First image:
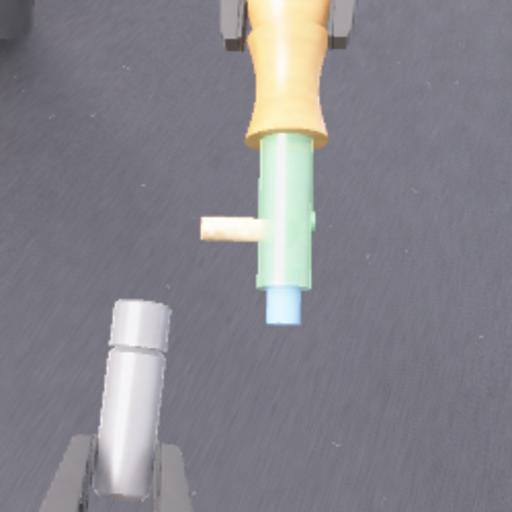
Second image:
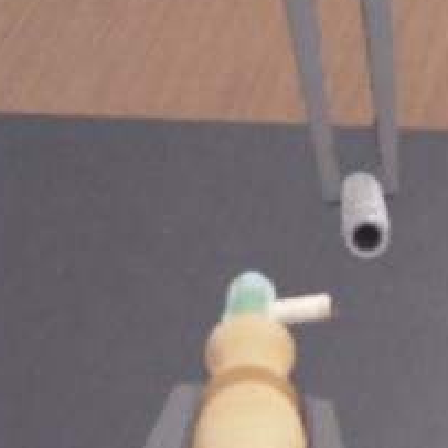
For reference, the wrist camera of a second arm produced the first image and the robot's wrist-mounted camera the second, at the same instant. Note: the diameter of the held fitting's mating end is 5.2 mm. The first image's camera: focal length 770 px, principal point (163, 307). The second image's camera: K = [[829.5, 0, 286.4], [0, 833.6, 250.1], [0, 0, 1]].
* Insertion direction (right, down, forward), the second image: [0.04, -0.37, 0.93]
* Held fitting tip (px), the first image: (283, 324)
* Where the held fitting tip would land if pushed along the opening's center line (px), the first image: (283, 326)
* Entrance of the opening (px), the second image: (366, 237)
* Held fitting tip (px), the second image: (251, 285)
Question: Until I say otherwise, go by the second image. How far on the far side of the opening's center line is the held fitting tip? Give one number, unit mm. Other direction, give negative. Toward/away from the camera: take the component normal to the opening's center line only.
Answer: 10
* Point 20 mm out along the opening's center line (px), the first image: (158, 174)
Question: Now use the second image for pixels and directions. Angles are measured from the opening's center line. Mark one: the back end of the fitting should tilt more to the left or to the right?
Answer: left
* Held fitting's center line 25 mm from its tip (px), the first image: (286, 168)
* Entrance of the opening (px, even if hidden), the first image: (143, 304)
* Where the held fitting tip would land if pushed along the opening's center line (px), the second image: (251, 284)
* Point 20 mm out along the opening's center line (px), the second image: (373, 282)
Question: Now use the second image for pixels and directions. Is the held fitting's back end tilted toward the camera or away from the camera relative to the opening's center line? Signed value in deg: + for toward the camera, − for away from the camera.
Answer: 3
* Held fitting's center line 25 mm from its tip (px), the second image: (250, 342)
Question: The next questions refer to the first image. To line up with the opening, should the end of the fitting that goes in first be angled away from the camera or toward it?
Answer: toward
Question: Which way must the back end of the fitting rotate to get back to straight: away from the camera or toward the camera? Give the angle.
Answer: Away from the camera, 3°
